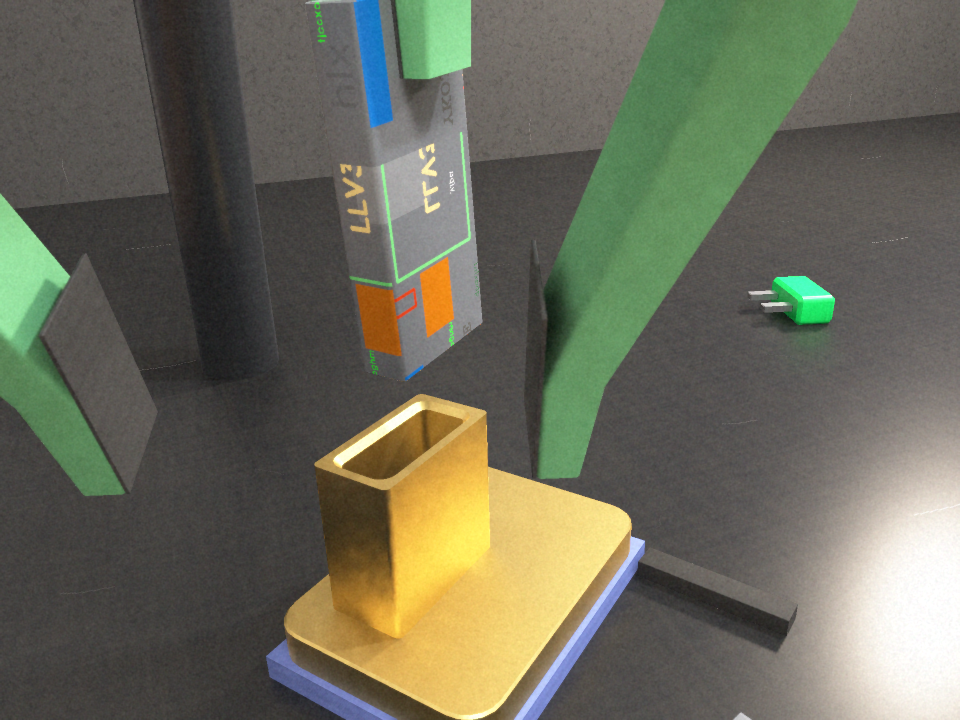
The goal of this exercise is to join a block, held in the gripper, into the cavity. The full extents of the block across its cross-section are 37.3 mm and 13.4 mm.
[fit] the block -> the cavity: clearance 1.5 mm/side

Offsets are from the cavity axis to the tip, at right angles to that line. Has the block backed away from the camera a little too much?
No
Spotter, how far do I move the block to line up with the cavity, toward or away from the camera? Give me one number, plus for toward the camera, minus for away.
-5.3 mm
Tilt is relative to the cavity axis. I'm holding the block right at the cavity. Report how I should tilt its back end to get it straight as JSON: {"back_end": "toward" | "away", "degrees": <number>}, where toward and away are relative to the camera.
{"back_end": "away", "degrees": 4}
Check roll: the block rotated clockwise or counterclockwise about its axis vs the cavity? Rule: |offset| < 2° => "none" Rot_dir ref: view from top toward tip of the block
none
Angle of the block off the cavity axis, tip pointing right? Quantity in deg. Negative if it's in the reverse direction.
+3
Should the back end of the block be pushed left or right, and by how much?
Right, 3°
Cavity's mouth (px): [405, 436]
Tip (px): [426, 345]
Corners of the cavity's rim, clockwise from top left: [336, 461], [423, 402], [466, 414], [383, 477]
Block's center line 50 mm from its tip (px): [404, 159]
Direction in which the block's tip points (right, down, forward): [0.07, 0.88, 0.47]
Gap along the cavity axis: 30.3 mm
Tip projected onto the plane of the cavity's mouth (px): [432, 443]
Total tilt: 5°
